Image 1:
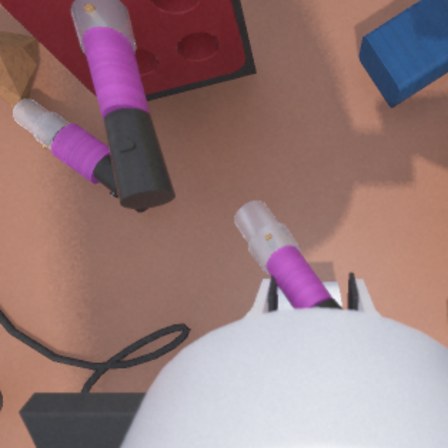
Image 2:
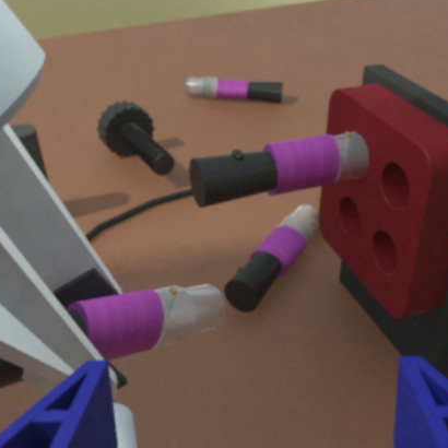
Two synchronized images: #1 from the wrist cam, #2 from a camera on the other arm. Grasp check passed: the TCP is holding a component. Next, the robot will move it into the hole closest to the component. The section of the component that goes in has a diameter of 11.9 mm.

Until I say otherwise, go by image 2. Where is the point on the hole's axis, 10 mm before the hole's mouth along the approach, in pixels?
x=355, y=259
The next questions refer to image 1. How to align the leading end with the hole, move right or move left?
Left
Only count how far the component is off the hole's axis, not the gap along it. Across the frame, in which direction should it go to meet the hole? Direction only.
left
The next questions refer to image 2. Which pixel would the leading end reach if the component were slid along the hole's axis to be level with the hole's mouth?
x=387, y=262
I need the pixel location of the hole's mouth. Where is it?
x=384, y=252
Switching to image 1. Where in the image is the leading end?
x=249, y=213
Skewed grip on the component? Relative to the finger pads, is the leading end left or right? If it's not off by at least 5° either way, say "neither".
Left
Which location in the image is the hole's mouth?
x=198, y=47
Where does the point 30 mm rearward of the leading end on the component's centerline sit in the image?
x=298, y=282
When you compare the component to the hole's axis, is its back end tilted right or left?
Right
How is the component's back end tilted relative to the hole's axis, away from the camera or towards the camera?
Towards
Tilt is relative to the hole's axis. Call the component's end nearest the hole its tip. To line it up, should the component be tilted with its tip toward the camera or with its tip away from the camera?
Tilt it 22° with its tip toward the camera.
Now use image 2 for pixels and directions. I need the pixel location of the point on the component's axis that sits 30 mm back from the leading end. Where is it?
x=116, y=326
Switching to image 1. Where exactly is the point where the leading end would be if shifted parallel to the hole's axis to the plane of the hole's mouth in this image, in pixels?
x=207, y=49
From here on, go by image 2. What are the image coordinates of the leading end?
x=210, y=306
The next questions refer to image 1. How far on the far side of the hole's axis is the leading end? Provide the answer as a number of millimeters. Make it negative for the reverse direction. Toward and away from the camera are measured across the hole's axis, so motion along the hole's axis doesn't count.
1.8
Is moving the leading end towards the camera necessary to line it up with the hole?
Yes
